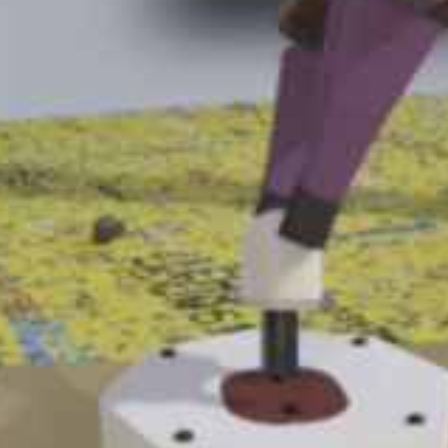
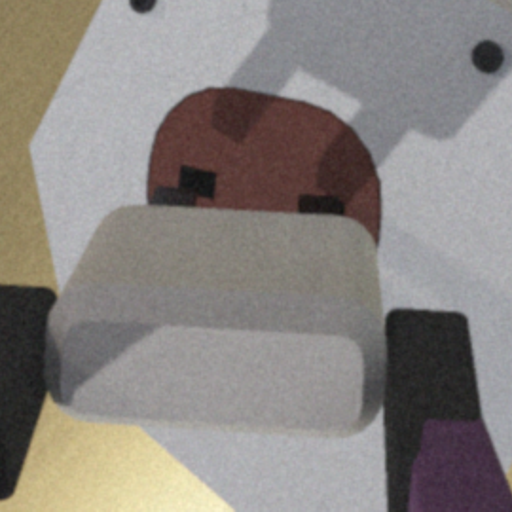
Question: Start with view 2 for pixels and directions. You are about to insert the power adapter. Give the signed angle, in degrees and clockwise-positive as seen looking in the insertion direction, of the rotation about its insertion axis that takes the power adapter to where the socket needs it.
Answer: +3°

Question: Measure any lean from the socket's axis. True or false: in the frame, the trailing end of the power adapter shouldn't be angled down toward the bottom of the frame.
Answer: True

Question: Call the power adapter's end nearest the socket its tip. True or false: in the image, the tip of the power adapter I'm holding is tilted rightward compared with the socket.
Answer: False

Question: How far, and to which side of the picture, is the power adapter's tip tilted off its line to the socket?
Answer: 17° to the left

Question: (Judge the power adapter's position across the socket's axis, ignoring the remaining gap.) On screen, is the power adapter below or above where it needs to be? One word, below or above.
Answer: above
